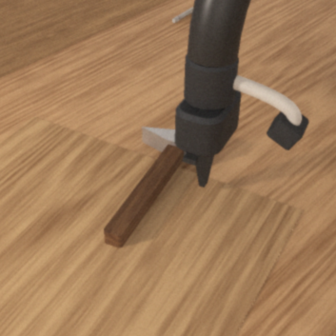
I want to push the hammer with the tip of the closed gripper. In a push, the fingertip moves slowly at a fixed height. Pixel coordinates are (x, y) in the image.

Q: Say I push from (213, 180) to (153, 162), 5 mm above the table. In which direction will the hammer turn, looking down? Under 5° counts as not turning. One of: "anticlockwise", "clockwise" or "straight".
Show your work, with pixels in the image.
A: In the image, it goes mostly left.
The center of mass is at (178, 150).
The push's line passes below the center of mass.
Pushing left, below the center of mass, turns it clockwise.
Answer: clockwise
